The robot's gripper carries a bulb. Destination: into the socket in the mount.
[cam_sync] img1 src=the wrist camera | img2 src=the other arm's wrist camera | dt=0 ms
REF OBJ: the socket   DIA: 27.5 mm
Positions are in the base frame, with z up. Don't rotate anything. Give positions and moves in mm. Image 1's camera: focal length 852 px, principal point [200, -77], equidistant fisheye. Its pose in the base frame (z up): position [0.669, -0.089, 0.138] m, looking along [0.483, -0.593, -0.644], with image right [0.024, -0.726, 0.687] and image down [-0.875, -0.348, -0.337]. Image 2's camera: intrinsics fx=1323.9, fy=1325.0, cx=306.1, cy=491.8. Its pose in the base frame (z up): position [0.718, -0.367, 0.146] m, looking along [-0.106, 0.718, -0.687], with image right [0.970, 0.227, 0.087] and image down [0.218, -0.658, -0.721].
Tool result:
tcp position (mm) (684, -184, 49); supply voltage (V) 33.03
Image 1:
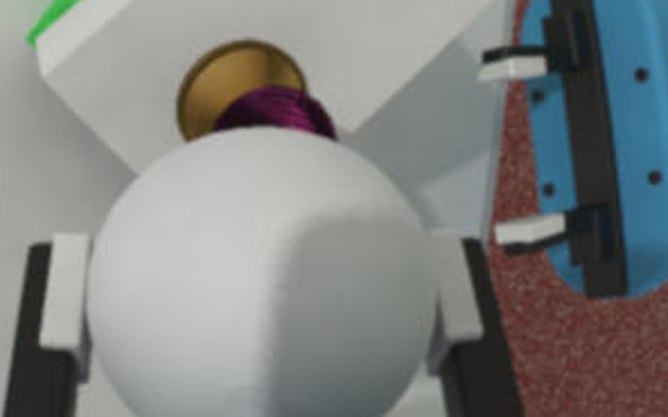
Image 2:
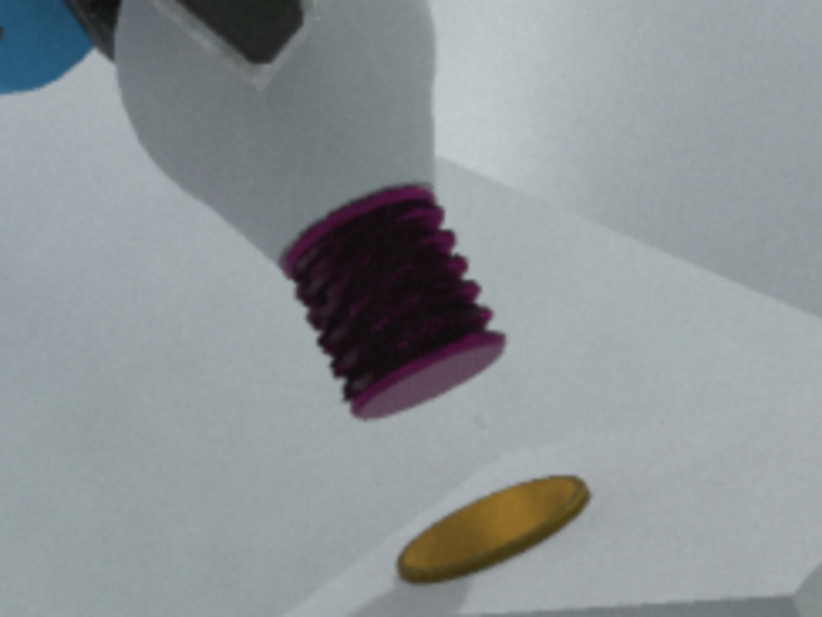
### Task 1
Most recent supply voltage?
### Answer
33.03 V
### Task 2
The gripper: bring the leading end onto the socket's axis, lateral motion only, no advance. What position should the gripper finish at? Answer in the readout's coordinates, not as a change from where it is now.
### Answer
(683, -185, 49)
